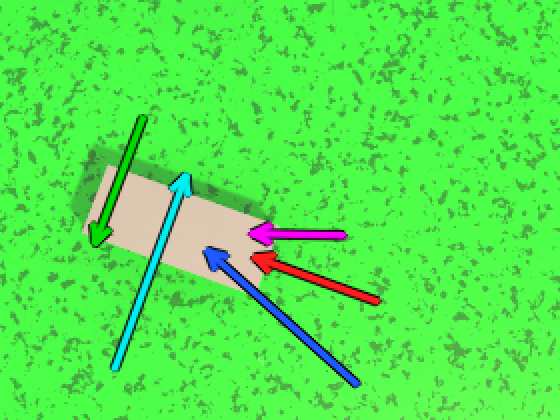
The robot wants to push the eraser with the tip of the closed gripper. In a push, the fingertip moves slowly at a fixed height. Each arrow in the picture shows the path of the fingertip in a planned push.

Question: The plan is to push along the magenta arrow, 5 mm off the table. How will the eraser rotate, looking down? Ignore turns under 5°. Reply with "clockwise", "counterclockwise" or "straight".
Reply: straight

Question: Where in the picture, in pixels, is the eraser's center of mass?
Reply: (182, 231)

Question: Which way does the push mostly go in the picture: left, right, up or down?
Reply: left

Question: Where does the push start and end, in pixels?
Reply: From (343, 235) to (253, 233)
